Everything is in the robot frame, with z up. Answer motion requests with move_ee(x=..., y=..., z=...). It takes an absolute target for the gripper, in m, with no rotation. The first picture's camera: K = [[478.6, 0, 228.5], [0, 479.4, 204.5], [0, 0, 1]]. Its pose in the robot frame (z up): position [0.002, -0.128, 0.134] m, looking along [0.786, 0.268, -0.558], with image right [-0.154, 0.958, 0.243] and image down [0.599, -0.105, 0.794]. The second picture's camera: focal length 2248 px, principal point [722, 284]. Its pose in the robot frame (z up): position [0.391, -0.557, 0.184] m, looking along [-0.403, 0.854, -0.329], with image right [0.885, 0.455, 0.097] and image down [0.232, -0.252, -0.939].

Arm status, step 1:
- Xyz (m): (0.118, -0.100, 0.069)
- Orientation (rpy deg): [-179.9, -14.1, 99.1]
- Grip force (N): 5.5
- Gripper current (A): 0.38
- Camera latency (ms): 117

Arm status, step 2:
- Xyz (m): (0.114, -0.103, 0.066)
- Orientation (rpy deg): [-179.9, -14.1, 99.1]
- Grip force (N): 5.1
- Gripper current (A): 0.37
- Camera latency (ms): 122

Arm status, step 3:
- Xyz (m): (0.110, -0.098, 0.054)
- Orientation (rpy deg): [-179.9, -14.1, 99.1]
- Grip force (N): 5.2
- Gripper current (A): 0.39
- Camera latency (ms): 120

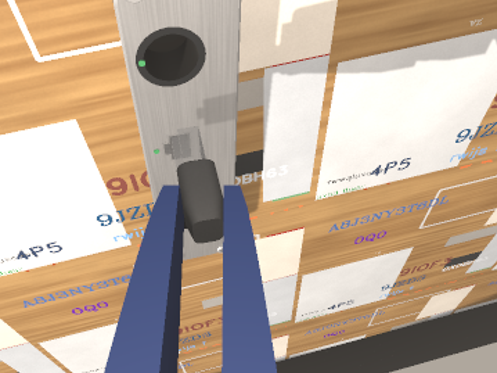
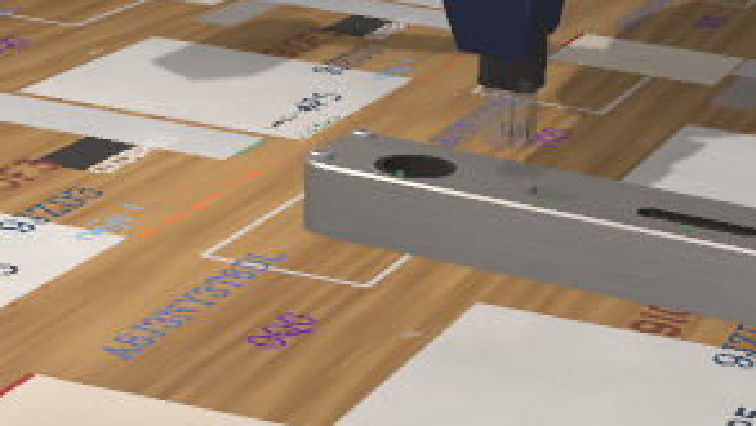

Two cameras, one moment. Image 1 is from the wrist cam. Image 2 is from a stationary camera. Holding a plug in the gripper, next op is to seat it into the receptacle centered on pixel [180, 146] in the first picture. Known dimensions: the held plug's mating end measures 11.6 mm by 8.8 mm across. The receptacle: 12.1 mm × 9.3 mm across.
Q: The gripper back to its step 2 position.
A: move_ee(x=0.114, y=-0.103, z=0.066)
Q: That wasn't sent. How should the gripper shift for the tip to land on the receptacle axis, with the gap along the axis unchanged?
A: move_ee(x=0.124, y=-0.098, z=0.054)
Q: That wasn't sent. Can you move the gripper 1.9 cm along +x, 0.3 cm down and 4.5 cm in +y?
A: move_ee(x=0.129, y=-0.053, z=0.051)
